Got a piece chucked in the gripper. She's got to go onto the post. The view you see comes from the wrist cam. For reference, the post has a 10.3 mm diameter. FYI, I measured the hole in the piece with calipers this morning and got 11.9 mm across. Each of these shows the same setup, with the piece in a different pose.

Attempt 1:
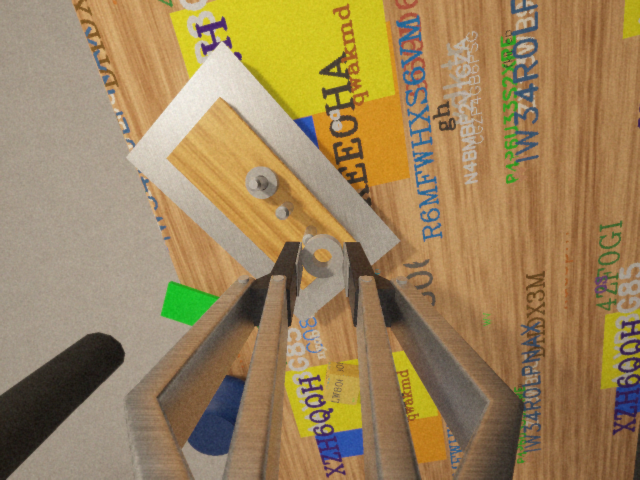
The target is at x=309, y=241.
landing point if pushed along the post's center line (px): x=323, y=242

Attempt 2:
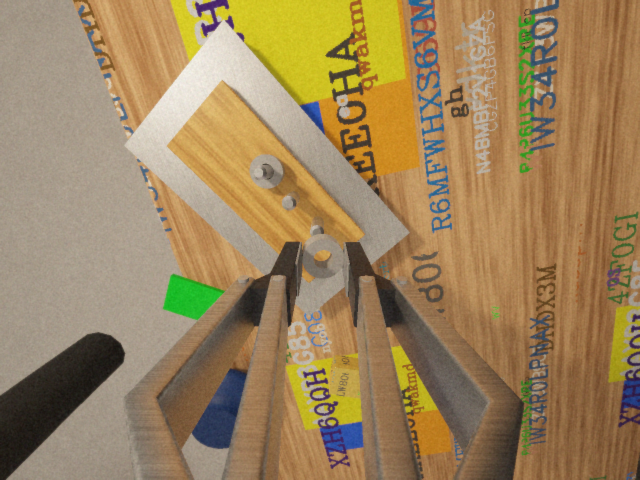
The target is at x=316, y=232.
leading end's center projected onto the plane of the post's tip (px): x=321, y=242

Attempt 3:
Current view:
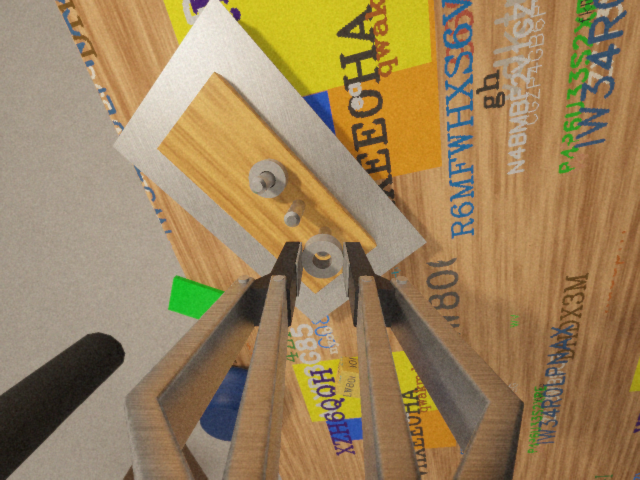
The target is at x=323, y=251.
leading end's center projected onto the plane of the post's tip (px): x=323, y=251

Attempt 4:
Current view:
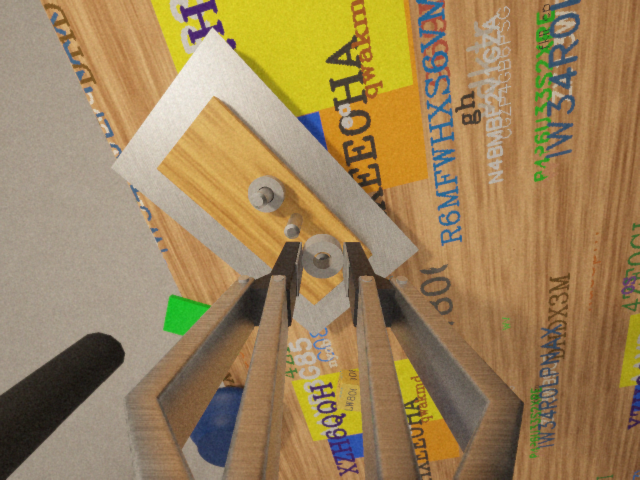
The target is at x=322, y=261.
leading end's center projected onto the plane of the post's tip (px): x=322, y=249

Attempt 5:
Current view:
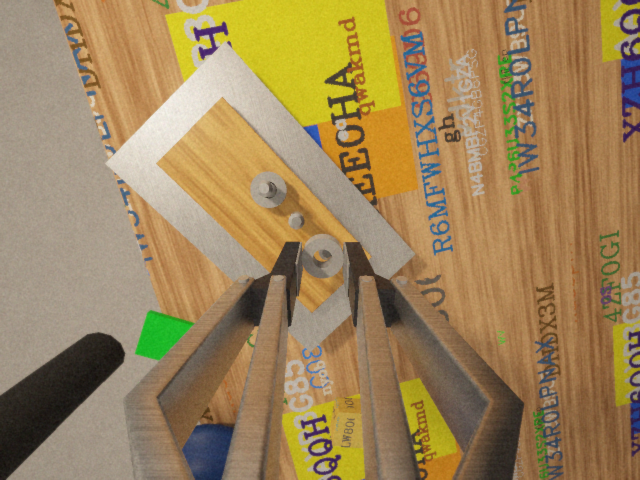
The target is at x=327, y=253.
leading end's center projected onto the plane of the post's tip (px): x=322, y=252

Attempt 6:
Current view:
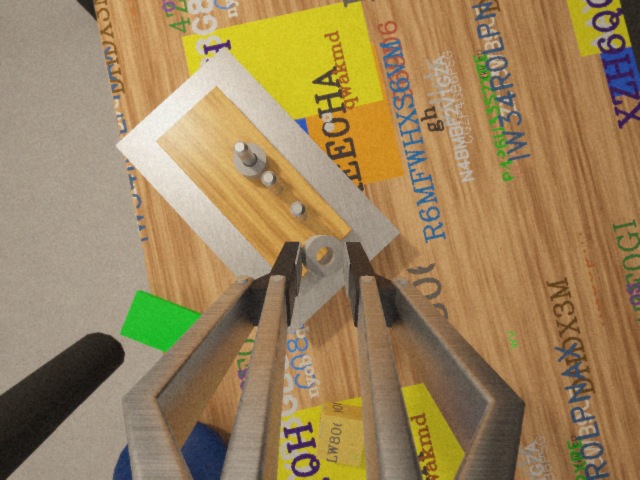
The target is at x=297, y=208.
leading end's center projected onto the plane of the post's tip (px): x=319, y=254

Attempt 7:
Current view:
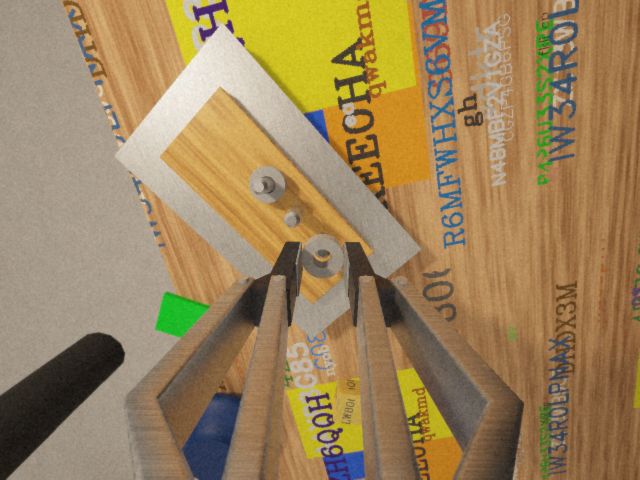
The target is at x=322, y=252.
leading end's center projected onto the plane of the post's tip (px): x=322, y=252

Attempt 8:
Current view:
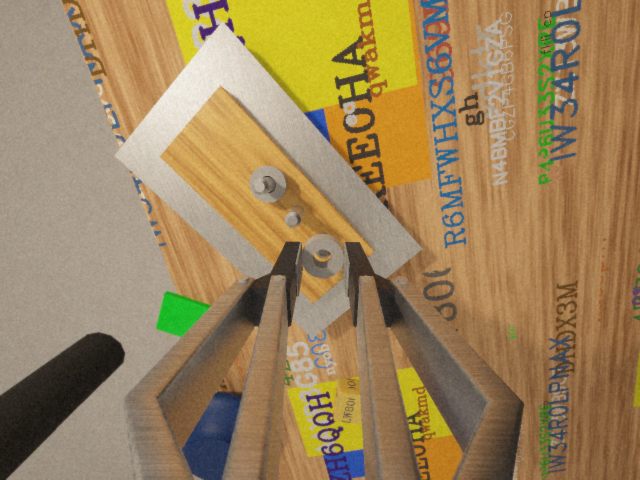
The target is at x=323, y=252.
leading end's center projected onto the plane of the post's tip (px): x=322, y=252
